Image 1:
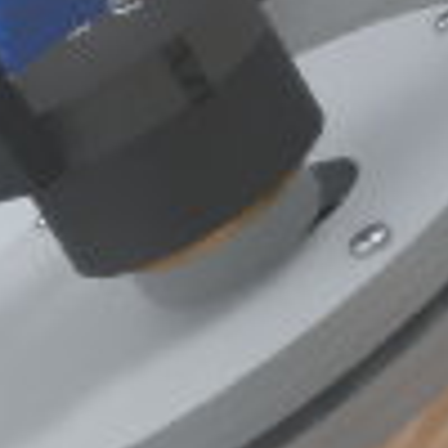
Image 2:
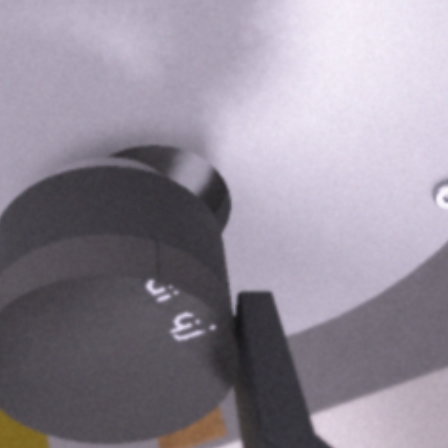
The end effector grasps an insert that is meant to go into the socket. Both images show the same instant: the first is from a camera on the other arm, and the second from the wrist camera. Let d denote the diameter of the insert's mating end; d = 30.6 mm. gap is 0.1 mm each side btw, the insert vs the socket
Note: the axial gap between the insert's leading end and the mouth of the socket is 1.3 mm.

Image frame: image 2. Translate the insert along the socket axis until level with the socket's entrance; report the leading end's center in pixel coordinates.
[107, 211]
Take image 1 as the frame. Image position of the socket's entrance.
[272, 218]
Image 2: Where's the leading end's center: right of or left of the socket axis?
left
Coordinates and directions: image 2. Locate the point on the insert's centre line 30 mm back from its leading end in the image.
[107, 337]
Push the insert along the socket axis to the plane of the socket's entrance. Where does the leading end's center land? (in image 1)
[239, 253]
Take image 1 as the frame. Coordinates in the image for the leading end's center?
[235, 246]
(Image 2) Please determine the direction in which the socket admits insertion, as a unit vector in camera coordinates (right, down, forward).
[0.00, -0.60, 0.80]
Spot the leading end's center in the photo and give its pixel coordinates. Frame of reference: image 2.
[107, 216]
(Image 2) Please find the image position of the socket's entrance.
[151, 209]
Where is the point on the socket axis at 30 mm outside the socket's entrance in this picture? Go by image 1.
[168, 53]
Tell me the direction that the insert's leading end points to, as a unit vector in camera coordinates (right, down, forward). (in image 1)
[0.49, 0.86, 0.13]
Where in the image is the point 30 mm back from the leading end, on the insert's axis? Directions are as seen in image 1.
[132, 76]
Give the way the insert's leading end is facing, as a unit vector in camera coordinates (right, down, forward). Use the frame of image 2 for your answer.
[0.00, -0.63, 0.77]
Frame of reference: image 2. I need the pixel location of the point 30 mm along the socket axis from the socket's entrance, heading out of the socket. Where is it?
[158, 325]
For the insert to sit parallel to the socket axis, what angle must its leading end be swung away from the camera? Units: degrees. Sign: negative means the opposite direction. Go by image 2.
2
